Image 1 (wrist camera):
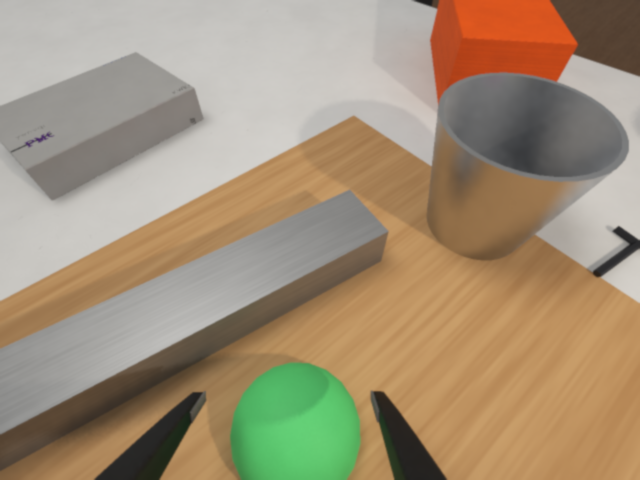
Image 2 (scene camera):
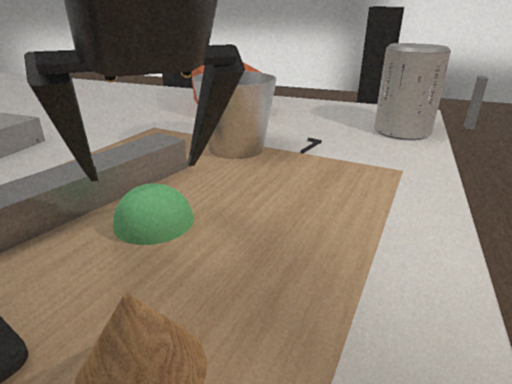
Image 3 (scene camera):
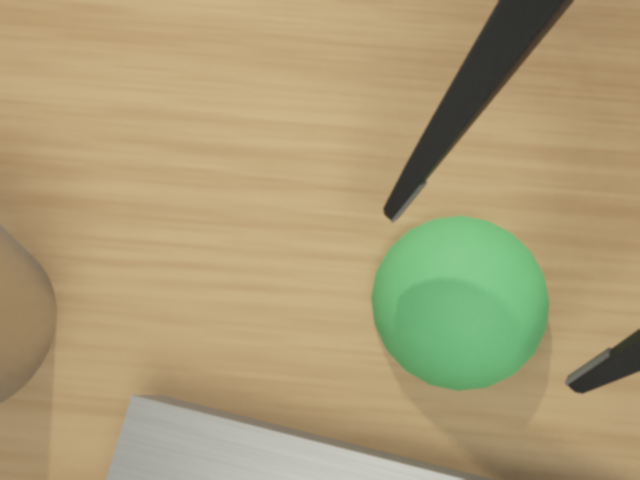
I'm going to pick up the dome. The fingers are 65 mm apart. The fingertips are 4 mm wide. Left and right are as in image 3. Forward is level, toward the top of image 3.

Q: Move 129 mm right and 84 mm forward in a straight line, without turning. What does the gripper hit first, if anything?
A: Nothing
